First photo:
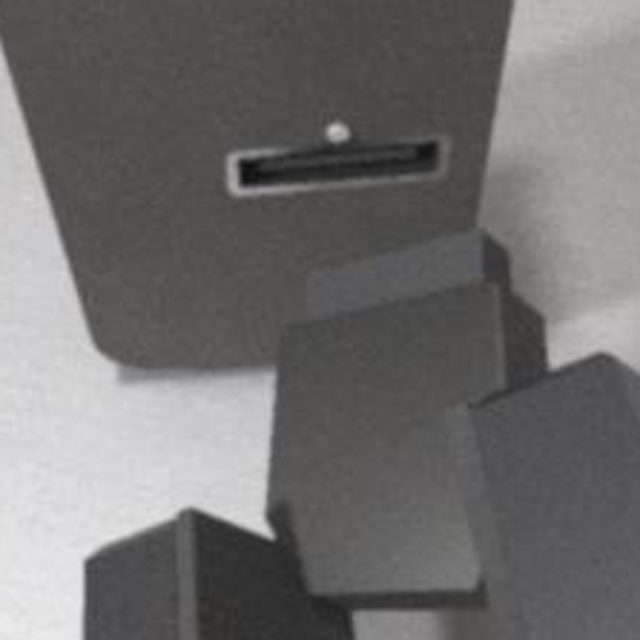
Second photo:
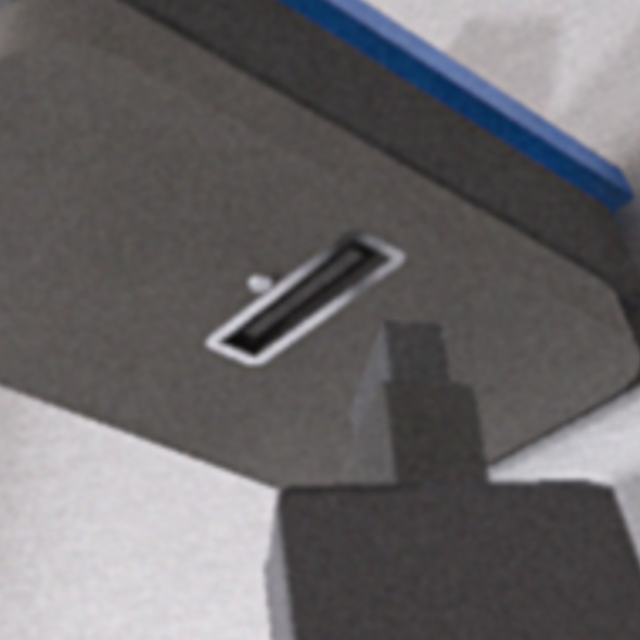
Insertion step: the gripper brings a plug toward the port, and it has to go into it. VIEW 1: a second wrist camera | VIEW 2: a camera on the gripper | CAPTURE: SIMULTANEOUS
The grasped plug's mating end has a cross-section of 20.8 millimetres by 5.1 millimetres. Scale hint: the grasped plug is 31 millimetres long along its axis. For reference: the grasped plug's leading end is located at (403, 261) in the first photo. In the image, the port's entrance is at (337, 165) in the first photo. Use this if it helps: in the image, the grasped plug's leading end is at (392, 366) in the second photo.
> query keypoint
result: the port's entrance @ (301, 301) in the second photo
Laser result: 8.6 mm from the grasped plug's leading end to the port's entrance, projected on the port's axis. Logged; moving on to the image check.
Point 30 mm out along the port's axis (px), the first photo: (392, 454)
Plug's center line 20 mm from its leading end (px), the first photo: (404, 466)
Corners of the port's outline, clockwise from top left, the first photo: (236, 157), (441, 140), (437, 172), (239, 189)
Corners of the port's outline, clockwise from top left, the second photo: (216, 341), (354, 237), (394, 258), (254, 358)
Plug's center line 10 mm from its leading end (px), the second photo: (404, 470)
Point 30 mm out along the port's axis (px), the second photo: (348, 597)
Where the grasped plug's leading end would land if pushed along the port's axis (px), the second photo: (376, 294)
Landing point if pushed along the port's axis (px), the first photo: (387, 191)

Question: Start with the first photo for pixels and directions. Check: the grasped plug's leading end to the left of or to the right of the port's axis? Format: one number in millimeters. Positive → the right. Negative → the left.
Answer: 4.5

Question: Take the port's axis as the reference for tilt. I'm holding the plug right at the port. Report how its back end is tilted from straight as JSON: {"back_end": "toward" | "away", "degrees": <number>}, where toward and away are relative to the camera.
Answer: {"back_end": "away", "degrees": 3}

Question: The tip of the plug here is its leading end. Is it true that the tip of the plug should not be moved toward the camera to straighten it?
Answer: Yes

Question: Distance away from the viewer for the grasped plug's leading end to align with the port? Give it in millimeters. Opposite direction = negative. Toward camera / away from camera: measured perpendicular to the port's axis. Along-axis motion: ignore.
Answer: -6.1

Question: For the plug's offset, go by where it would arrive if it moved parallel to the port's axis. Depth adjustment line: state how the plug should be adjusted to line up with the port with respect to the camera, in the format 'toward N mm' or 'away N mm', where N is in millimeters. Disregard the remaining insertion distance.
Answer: toward 6.1 mm

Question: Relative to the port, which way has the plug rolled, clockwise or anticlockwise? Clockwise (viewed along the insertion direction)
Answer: Anticlockwise

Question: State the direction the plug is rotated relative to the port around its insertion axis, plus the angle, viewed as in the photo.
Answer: counterclockwise, 38°

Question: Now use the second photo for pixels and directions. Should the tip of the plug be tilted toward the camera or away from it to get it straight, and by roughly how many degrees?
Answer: Away from the camera, 10°
